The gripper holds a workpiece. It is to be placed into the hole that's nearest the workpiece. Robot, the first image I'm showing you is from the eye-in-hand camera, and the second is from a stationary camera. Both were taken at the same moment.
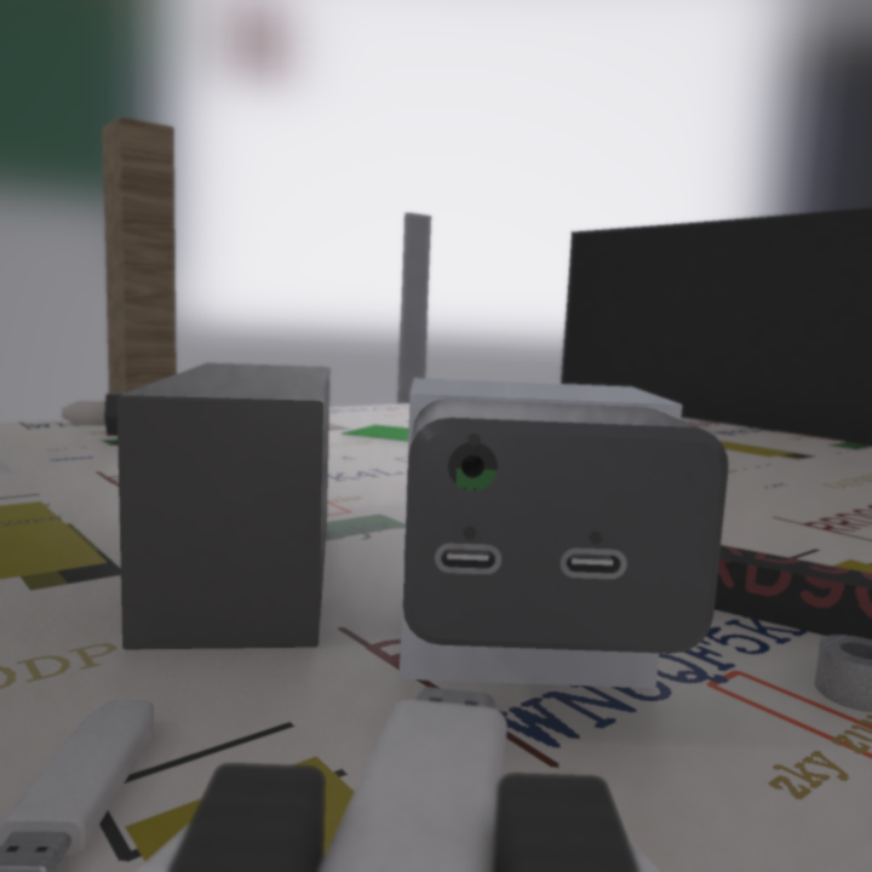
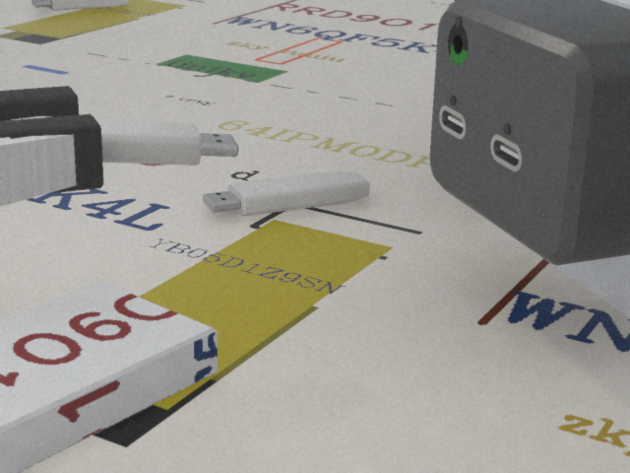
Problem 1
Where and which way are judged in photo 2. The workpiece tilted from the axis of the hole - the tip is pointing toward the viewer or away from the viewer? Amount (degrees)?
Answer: toward, 6.3 degrees
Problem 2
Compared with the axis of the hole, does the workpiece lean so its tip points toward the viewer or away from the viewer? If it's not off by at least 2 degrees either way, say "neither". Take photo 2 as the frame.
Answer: toward
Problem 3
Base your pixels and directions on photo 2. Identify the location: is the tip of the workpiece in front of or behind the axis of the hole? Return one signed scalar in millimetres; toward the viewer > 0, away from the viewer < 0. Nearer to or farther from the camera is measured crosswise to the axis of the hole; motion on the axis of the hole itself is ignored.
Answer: -3.6
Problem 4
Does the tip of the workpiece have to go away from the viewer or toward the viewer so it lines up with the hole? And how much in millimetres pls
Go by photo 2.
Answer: toward, 3.6 mm
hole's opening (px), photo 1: (468, 558)
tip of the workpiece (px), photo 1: (456, 700)
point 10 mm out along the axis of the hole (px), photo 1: (471, 579)
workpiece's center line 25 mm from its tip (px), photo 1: (420, 836)
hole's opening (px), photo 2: (452, 122)
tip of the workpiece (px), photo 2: (234, 145)
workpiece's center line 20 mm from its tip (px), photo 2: (125, 141)
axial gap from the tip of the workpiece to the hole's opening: 43.3 mm
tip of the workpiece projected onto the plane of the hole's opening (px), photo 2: (444, 125)
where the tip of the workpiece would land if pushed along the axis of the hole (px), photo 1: (447, 568)
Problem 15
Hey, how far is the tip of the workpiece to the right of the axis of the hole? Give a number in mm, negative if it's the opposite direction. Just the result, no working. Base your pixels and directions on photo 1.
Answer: -3.5
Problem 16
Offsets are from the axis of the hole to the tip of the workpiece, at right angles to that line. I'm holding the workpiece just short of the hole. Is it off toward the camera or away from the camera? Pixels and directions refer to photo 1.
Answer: It's off away from the camera.
